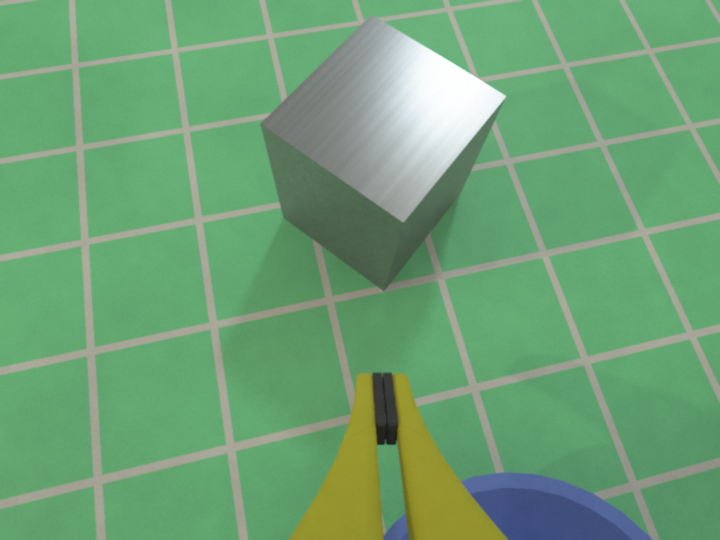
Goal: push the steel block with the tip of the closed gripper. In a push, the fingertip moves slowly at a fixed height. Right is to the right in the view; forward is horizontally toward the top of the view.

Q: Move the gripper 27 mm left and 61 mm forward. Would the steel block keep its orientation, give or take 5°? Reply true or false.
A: false

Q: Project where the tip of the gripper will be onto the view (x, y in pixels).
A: [283, 167]

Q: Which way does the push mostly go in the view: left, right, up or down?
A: up
